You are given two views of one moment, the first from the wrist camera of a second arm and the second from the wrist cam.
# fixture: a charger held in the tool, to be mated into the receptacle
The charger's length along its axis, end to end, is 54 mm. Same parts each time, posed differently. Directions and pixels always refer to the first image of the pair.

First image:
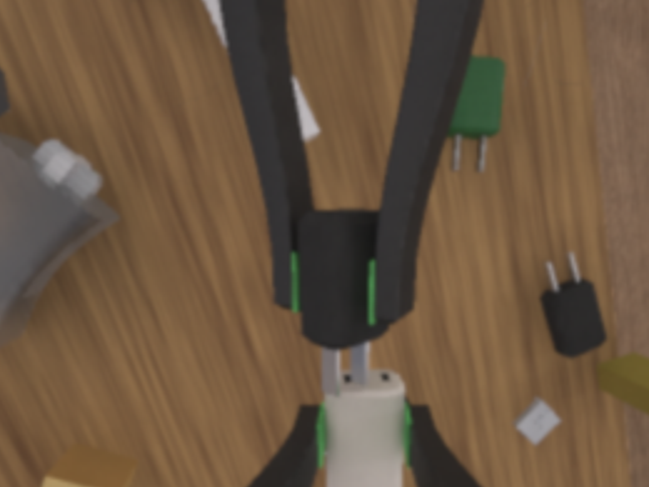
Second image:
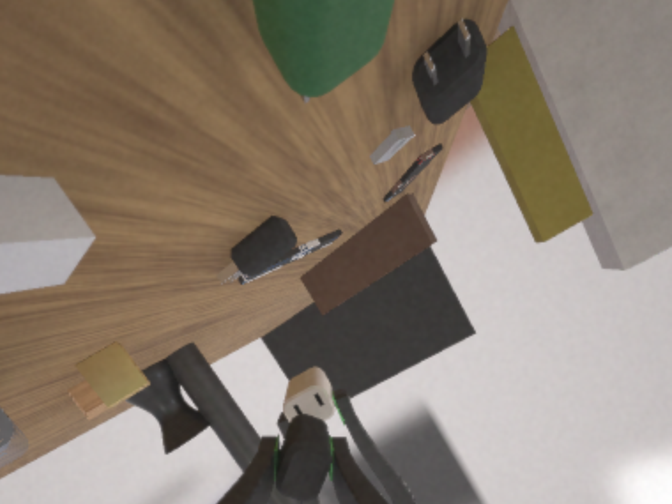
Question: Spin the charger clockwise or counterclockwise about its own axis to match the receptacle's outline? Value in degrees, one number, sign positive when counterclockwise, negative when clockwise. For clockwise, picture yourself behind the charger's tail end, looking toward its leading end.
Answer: -40
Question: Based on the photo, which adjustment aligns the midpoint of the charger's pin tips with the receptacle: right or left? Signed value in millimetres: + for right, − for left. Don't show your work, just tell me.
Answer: 6.9
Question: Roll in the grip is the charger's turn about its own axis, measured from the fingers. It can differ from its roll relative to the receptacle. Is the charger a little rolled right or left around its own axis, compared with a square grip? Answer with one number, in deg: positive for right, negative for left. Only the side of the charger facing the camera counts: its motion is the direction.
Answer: -19
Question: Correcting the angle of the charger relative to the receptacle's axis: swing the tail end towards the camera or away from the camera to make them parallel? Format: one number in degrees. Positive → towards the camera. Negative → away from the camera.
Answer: 0
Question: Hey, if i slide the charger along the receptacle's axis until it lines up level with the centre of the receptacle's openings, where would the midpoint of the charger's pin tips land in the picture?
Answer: (345, 389)

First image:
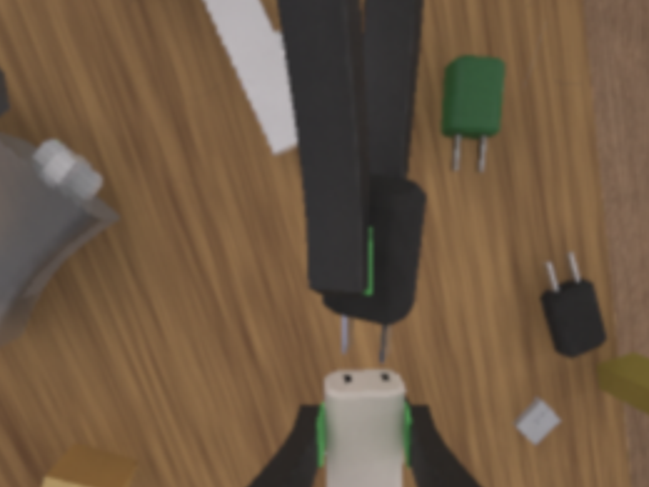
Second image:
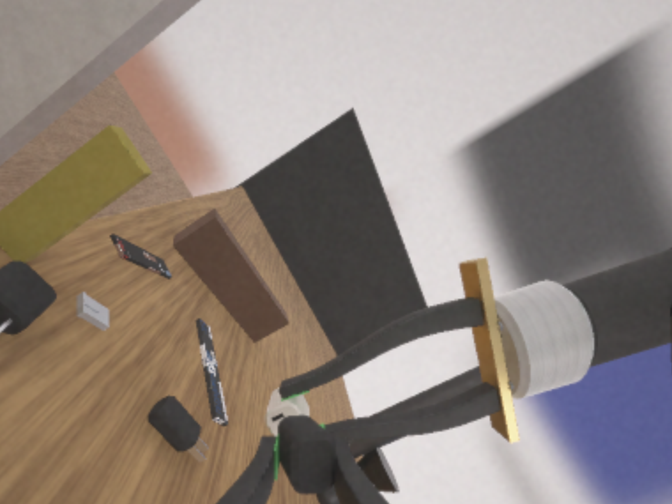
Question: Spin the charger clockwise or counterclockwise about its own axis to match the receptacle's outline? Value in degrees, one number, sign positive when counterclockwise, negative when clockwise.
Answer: 26
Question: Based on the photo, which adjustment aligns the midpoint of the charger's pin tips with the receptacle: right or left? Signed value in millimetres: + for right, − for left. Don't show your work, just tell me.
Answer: 0.3
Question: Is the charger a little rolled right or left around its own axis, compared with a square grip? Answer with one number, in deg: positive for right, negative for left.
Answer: 1
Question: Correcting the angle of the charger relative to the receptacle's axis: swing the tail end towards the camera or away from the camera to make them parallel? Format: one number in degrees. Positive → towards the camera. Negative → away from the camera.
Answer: -15
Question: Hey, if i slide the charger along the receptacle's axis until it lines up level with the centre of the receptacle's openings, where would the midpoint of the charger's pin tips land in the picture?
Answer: (365, 382)

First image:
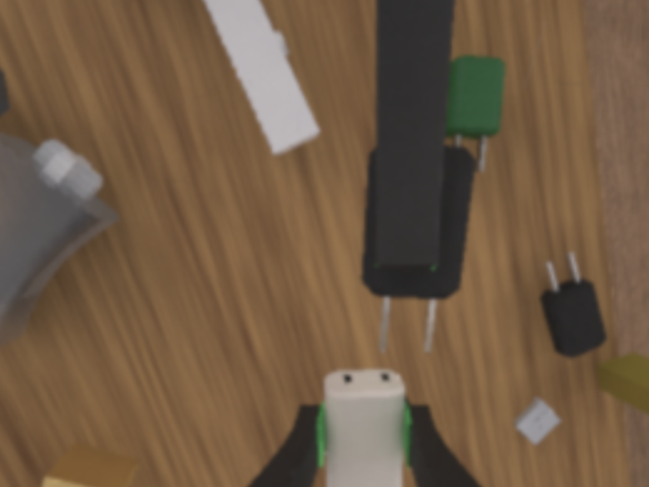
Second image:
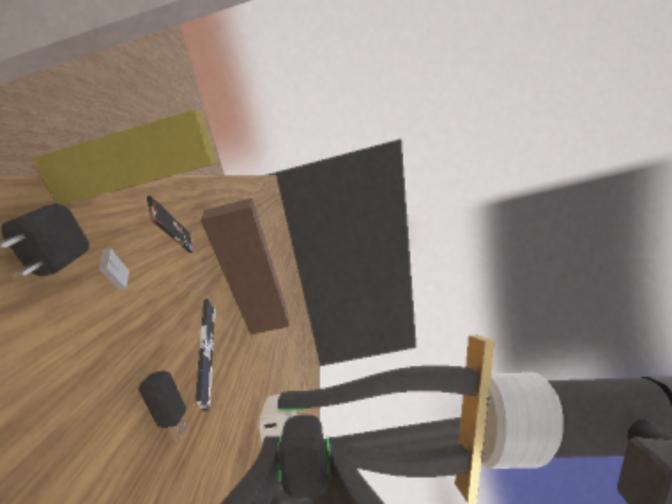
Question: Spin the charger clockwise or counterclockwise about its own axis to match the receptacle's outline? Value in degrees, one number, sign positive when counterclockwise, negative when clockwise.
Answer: 3
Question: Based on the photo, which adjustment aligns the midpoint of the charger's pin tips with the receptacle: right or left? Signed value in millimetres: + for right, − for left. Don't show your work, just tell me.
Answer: -11.4
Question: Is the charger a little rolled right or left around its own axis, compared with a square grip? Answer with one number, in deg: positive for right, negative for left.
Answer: 7
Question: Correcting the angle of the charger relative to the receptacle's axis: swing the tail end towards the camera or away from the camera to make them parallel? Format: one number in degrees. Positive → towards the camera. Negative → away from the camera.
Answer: 0
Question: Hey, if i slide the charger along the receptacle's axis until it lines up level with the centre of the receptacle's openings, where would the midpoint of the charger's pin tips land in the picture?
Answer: (402, 403)

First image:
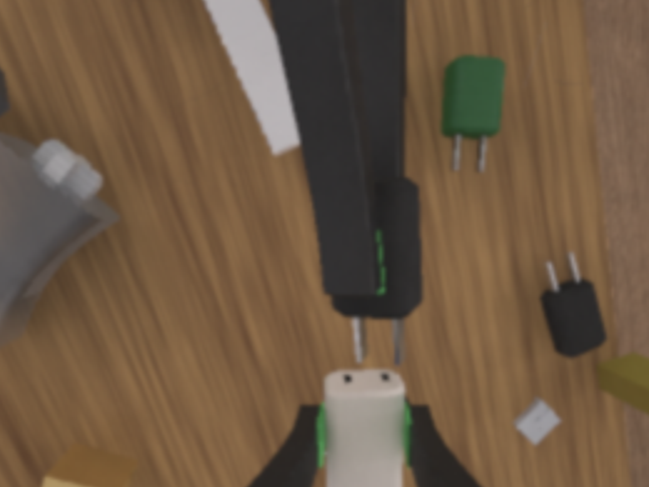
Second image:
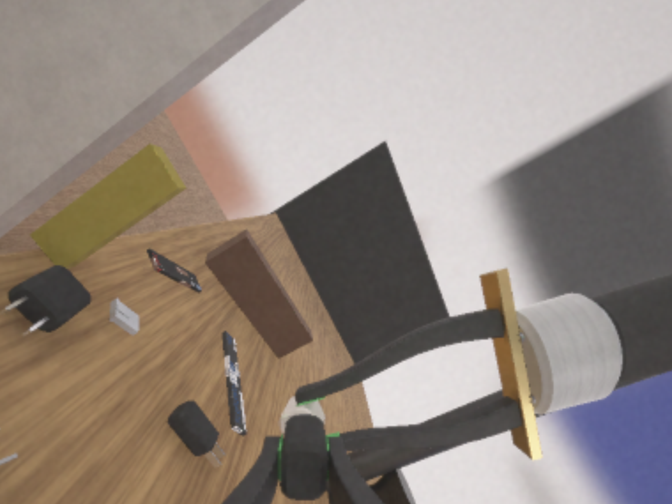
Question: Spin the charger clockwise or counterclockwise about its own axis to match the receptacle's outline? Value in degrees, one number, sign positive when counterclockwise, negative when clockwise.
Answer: 28
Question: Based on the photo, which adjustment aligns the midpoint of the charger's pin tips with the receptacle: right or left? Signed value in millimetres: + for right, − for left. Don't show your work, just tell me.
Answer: -4.8
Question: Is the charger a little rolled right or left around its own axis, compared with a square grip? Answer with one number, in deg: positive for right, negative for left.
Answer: -3
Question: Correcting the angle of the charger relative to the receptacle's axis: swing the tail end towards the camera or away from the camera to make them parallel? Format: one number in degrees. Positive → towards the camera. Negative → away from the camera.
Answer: -3
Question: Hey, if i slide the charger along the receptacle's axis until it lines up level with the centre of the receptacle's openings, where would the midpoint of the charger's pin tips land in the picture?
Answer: (381, 386)
